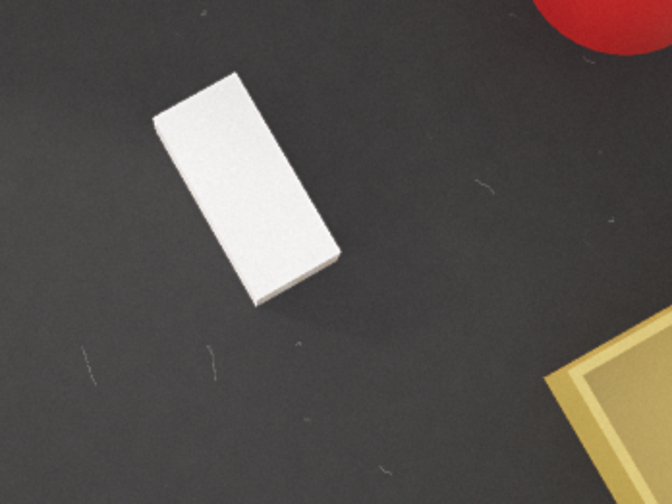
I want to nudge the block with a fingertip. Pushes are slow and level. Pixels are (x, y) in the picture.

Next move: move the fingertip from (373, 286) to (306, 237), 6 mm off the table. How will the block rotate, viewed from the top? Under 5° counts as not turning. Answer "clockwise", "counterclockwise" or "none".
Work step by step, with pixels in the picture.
In the picture, it goes mostly left.
The center of mass is at (245, 190).
The push's line passes through the center of mass.
Pushing left, through the center of mass, slides it with almost no turn.
Answer: none
